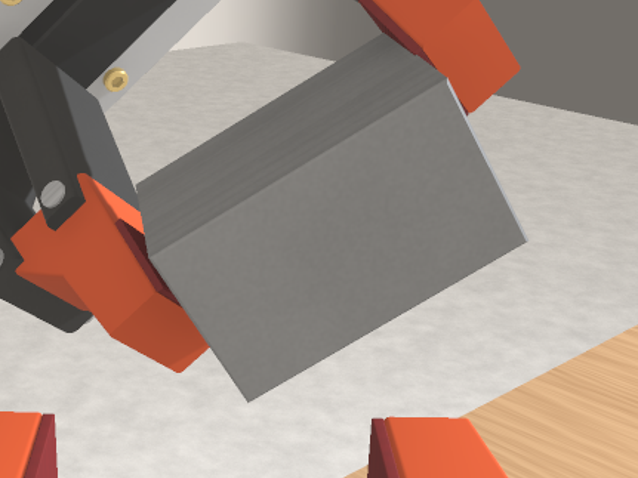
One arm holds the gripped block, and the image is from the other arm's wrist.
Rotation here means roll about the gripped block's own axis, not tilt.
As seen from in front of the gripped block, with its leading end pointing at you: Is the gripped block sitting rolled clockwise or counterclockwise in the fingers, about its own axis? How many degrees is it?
Clockwise, 12 degrees
